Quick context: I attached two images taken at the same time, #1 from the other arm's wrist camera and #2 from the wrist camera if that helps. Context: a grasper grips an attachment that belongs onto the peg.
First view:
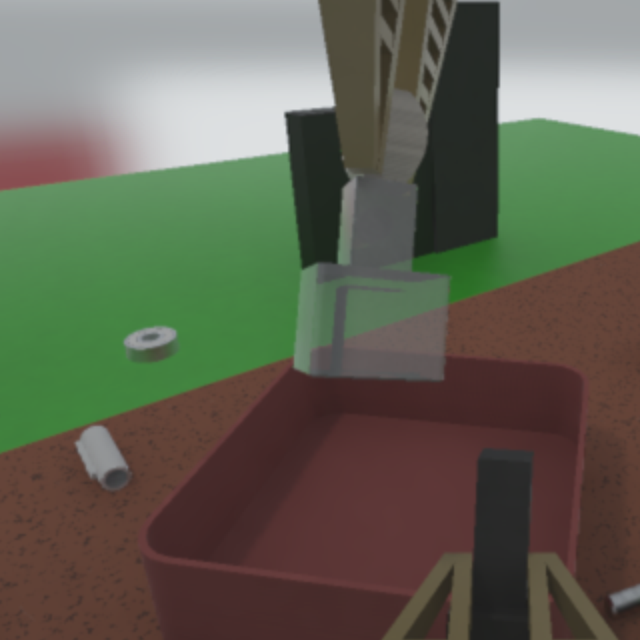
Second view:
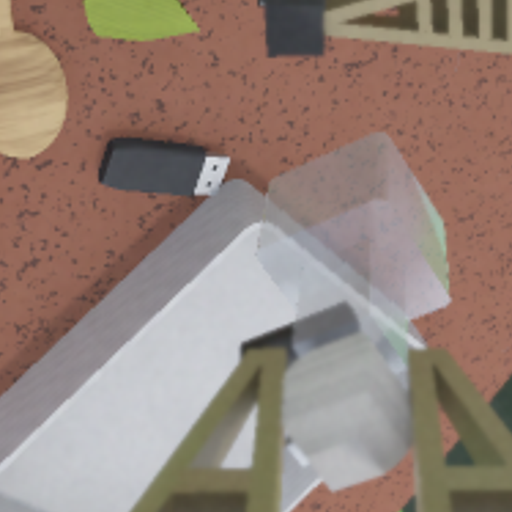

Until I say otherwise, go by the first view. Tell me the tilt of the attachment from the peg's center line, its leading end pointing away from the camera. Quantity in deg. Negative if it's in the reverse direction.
-3
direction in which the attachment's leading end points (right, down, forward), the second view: [0.05, -0.44, 0.90]
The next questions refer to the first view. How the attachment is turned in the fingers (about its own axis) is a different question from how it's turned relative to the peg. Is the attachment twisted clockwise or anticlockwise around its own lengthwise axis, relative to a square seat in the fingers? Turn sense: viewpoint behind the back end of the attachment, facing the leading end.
anticlockwise
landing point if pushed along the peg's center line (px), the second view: (355, 153)
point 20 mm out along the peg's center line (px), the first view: (512, 327)
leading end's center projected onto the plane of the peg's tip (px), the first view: (361, 457)
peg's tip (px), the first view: (506, 454)
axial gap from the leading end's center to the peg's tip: 12.2 mm
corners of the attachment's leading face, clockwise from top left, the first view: (292, 368), (408, 373), (446, 382), (310, 377)
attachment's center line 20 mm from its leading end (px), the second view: (352, 305)
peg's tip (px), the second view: (294, 31)
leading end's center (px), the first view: (365, 374)
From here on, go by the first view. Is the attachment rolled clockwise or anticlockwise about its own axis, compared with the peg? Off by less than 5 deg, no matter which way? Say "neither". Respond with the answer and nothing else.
anticlockwise
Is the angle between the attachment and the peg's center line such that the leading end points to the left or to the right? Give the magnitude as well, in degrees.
left, 1 deg
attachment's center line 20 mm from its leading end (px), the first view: (375, 240)
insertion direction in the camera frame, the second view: [0.00, -0.45, 0.89]
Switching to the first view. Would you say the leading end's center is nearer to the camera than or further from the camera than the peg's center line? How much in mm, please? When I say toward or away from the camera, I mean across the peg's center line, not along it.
nearer, 4.9 mm
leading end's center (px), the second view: (357, 203)
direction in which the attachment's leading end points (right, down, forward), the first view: [-0.06, 1.00, -0.06]
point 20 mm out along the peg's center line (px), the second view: (287, 107)
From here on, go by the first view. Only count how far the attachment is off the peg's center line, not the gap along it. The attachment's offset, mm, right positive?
-22.0 mm
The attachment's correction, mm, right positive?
22.0 mm
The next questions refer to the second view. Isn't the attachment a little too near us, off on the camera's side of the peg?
No
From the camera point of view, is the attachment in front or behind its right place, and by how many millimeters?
Behind, 20.5 mm
